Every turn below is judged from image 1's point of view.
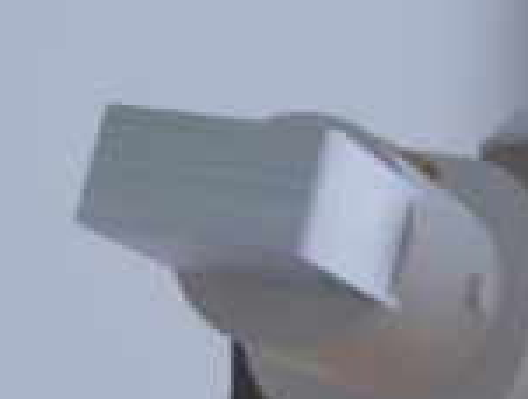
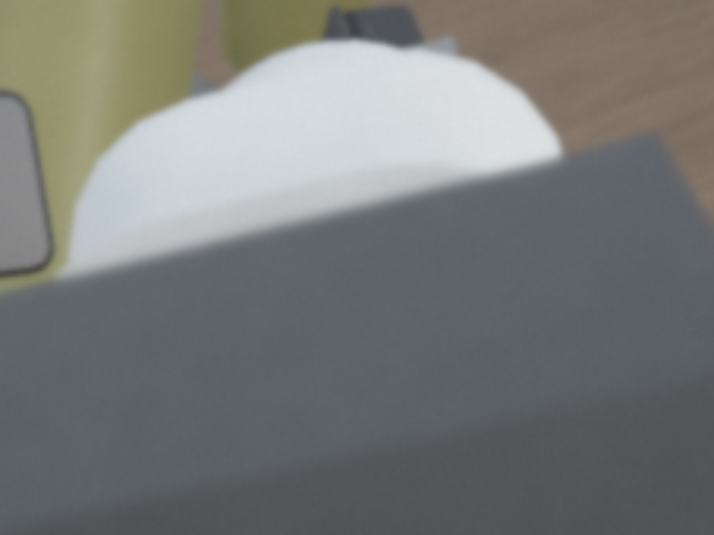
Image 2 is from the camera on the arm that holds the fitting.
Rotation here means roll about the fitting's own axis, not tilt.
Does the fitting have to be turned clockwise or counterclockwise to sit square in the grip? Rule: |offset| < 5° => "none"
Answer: counterclockwise
